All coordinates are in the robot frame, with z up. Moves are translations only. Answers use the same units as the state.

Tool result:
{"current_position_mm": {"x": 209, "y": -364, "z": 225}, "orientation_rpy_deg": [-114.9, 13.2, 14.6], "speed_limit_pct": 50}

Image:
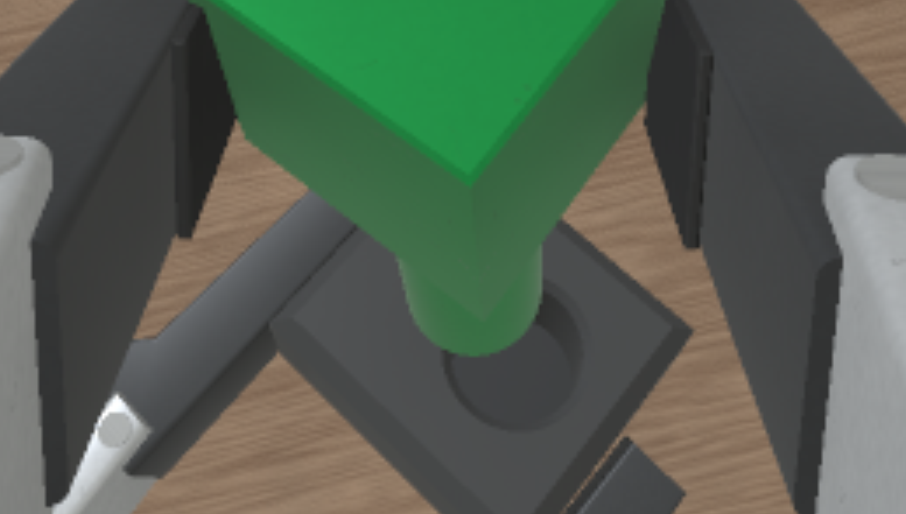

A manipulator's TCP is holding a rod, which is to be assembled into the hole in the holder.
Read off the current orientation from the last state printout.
[-114.9, 13.2, 14.6]
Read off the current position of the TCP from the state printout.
{"x": 209, "y": -364, "z": 225}
